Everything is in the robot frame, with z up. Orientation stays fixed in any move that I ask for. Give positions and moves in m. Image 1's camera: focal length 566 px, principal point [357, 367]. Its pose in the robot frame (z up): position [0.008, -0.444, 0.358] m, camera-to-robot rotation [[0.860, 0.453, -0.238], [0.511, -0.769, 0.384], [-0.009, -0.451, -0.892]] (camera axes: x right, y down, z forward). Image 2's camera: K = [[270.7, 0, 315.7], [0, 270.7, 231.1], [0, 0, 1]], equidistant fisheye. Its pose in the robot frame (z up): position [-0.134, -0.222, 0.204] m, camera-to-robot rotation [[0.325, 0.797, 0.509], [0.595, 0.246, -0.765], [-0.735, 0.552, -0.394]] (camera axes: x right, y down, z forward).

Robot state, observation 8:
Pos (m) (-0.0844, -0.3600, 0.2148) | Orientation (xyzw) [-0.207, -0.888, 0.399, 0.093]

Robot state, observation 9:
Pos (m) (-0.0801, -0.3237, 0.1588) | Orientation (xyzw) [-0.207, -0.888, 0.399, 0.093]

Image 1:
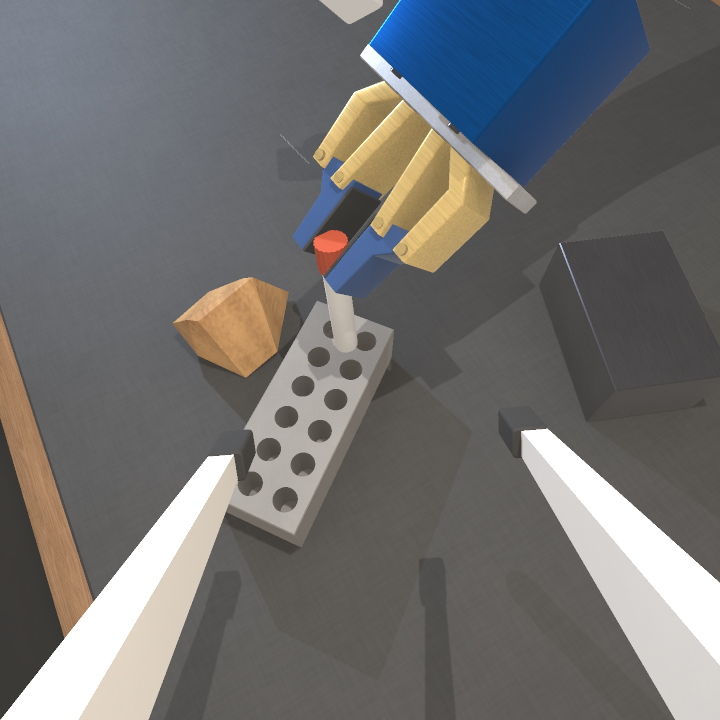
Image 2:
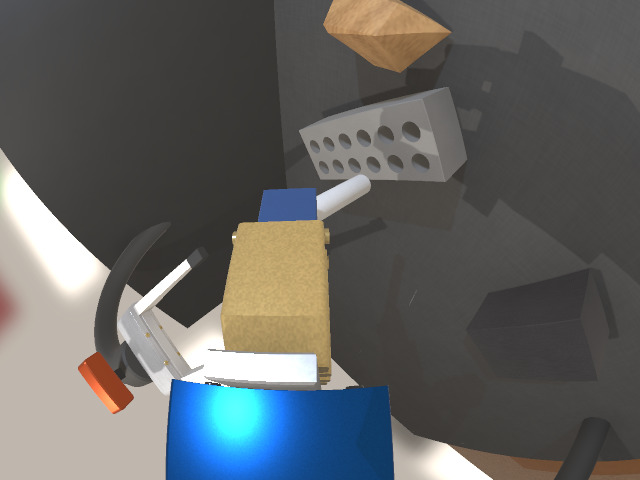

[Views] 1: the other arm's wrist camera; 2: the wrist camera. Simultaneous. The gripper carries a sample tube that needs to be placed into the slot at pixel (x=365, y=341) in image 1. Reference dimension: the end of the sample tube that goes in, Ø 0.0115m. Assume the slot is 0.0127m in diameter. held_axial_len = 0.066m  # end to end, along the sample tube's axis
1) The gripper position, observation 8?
(-0.0844, -0.3600, 0.2148)

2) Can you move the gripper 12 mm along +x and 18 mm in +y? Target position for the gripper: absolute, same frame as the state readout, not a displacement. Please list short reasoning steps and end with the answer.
Now at (-0.0801, -0.3237, 0.1588)
Move by (0.0120, 0.0180, 0.0000)
x: -0.0801 + 0.0120 = -0.0681
y: -0.3237 + 0.0180 = -0.3057
z: 0.1588 + 0.0000 = 0.1588
So: (-0.0681, -0.3057, 0.1588)
